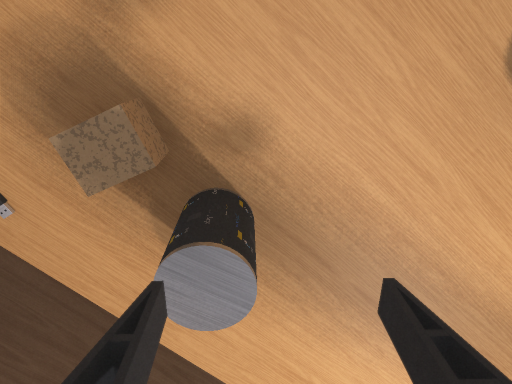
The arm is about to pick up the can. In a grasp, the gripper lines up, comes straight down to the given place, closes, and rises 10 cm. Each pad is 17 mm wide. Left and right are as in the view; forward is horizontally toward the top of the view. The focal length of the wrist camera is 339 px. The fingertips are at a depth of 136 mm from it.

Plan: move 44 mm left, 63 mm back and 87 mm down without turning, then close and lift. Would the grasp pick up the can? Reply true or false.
false

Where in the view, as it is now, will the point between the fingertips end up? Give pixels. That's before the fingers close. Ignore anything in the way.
[201, 290]

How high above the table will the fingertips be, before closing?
112 mm

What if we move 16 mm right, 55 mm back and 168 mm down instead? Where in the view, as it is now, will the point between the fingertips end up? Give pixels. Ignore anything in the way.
[276, 225]

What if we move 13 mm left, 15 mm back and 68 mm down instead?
[243, 243]
